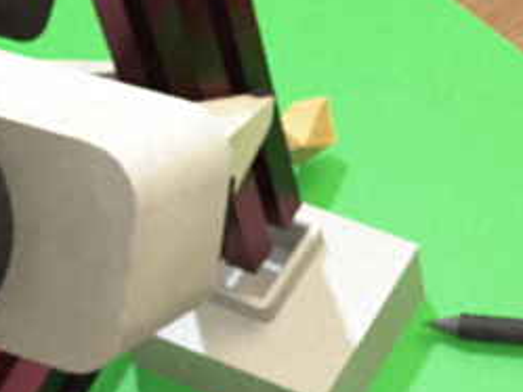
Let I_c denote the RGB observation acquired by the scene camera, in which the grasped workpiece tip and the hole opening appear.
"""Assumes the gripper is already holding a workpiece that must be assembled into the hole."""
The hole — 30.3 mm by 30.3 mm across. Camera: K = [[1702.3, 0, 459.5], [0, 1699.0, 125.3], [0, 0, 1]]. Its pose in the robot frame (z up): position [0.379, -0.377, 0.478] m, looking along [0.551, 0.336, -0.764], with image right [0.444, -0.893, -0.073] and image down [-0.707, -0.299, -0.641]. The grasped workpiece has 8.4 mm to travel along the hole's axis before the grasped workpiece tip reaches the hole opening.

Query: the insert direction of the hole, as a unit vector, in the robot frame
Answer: [0.00, 0.00, -1.00]

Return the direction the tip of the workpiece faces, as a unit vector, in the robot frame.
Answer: [0.00, 0.00, -1.00]

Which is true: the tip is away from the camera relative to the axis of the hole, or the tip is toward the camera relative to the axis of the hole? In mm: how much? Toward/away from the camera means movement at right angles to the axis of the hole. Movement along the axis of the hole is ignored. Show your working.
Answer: Tip at x=239, y=225, hole at x=245, y=245
Gap along the axis ≈ 8.4 mm
Pushed straight in, it lands at x=243, y=240
Its miss has a component of 5.6 px away from the camera
Scale that way ≈ 2.44 px/mm
Offset = 5.6 / 2.44 = 2.3 mm
Answer: away, 2.3 mm

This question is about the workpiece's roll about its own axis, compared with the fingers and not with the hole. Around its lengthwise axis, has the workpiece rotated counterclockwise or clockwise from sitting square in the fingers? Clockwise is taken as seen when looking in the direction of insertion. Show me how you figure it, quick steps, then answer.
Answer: Across its tip, its midline runs from x=199, y=210 to x=279, y=240
Square in the fingers, that would run from x=198, y=213 to x=281, y=237
So it's rolled about 5° clockwise
Answer: clockwise

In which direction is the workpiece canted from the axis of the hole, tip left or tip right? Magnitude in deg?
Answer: 0°

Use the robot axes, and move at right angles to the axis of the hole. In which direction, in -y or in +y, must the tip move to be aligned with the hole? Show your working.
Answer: Move right ≈ -0.1 mm, along [0.69, -0.72, 0.00]
Move away from the camera ≈ -2.3 mm, along [0.72, 0.69, 0.00]
y: -0.1 × -0.72 + -2.3 × 0.69 = -1.5 mm
Answer: -y

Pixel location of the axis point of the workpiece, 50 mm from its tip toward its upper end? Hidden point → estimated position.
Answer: x=210, y=125

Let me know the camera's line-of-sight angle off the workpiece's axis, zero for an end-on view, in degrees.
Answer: 38°
